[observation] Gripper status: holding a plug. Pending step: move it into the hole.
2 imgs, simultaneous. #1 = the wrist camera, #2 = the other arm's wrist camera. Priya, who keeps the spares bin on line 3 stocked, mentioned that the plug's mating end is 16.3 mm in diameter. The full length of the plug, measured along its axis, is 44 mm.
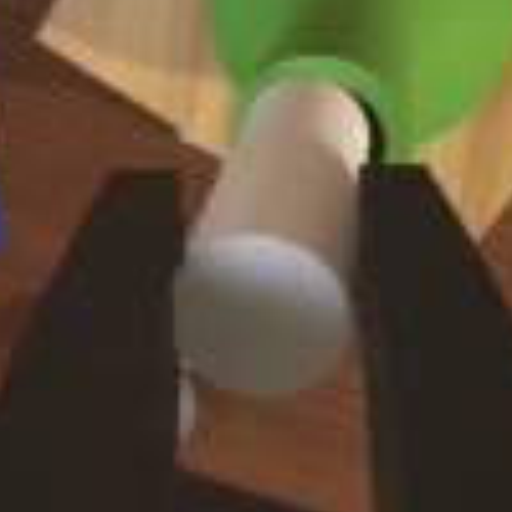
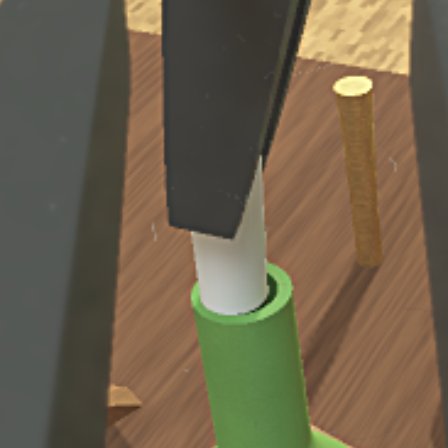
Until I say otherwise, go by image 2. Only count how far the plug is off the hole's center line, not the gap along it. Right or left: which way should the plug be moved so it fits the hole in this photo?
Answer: right
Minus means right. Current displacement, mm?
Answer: 1.8 mm
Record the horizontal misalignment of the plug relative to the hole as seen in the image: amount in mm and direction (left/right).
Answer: 1.8 mm left
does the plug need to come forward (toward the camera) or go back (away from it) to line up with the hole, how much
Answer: back, 1.0 mm
